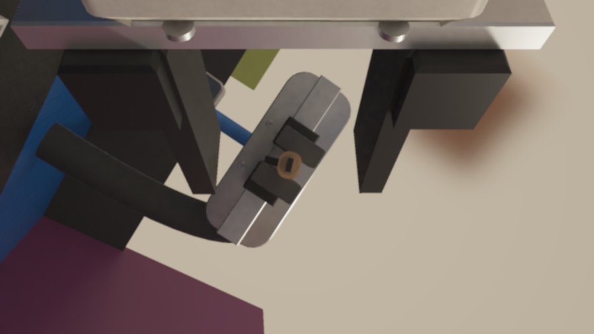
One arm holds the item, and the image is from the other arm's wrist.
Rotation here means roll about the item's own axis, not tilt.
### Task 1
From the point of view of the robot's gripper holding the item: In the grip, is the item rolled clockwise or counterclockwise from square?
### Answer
clockwise
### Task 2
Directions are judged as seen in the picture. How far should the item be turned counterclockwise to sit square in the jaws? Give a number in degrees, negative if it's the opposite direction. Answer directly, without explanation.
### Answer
-20
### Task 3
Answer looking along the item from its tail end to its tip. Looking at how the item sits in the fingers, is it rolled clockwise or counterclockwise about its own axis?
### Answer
clockwise
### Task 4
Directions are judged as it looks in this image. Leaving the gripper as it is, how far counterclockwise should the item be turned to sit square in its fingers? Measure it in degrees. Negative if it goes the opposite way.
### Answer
-20
